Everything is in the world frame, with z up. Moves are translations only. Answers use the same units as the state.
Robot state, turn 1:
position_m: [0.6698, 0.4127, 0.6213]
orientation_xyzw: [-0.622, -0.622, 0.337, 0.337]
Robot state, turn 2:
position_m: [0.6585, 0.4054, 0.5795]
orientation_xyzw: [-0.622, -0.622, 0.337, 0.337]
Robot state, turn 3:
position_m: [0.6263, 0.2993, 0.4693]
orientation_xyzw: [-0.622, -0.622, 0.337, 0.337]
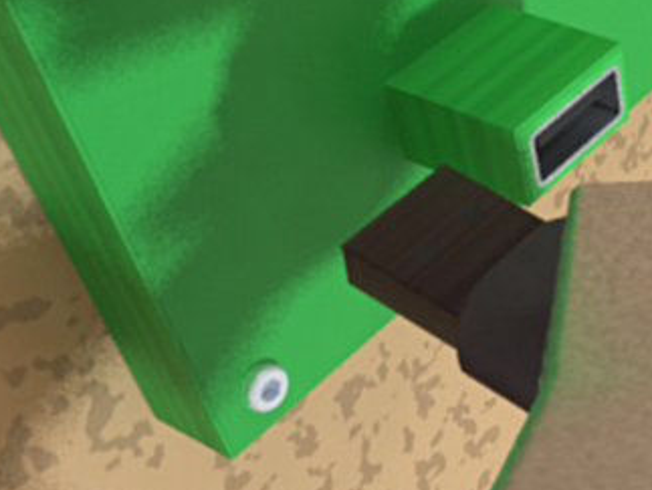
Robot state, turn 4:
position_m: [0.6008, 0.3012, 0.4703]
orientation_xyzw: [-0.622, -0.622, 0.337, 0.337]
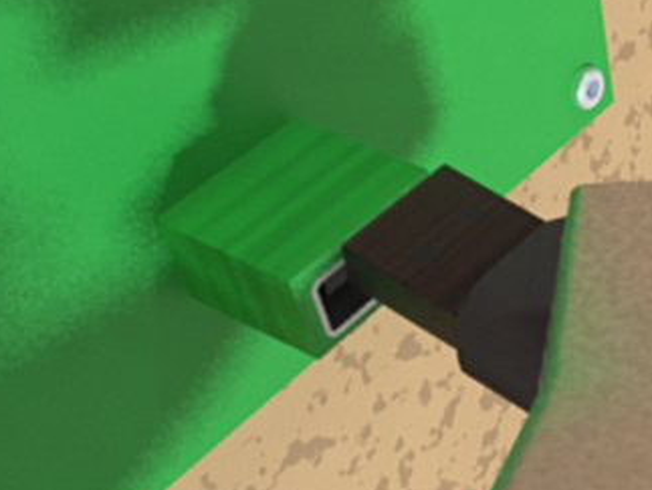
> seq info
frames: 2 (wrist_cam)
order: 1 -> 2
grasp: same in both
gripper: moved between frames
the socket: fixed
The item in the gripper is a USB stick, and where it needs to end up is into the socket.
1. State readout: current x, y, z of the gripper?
[0.6008, 0.3012, 0.4703]
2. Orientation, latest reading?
[-0.622, -0.622, 0.337, 0.337]
